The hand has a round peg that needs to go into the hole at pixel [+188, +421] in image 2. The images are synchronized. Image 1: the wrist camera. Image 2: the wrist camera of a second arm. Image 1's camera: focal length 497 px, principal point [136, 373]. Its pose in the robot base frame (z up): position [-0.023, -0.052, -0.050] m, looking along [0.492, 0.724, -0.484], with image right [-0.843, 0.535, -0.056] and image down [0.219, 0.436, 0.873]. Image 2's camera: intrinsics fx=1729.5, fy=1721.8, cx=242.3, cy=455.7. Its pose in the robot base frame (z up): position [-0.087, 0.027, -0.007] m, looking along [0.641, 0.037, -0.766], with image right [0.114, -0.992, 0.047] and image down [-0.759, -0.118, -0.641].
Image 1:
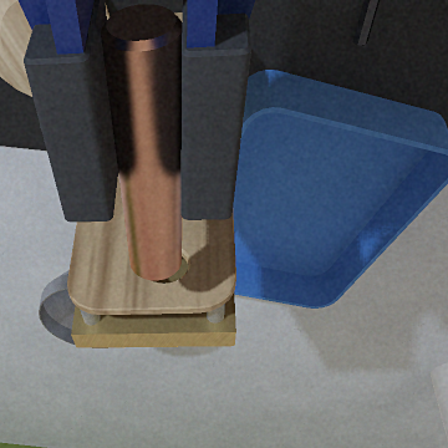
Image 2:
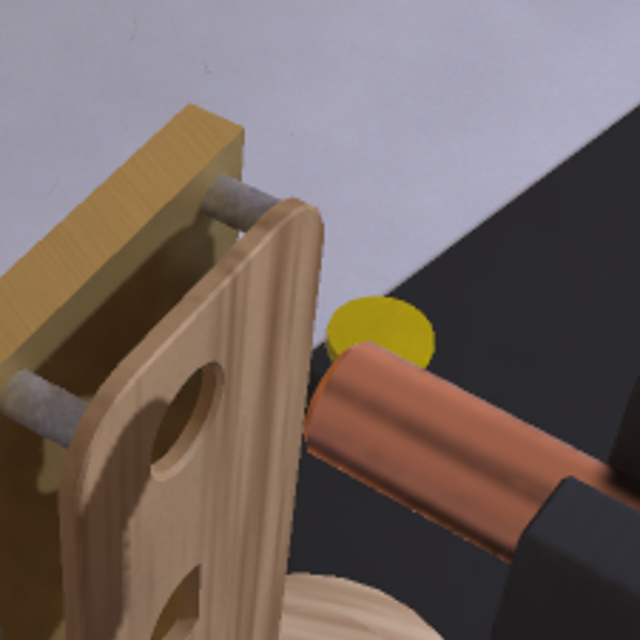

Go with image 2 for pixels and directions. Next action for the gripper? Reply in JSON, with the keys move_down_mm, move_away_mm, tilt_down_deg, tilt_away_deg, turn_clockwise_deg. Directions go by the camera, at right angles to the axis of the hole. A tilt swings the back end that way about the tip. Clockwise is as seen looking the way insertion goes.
{"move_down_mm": 9.2, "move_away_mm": 10.4, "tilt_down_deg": -2, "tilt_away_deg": 1, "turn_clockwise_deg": 0}
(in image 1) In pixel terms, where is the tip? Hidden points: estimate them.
[156, 263]
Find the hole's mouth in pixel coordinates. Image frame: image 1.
[165, 263]
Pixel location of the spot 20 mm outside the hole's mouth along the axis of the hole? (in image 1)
[160, 208]
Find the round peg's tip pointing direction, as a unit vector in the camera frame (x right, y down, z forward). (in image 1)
[0.08, 0.49, 0.87]
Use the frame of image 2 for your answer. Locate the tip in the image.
[332, 393]
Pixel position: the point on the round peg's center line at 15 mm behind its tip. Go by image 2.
[467, 465]
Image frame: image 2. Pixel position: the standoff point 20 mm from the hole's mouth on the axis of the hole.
[351, 506]
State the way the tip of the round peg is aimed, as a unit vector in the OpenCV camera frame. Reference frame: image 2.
[-0.82, -0.47, 0.33]
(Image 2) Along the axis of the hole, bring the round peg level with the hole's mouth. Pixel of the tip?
[196, 325]
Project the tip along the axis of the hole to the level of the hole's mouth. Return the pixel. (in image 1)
[160, 303]
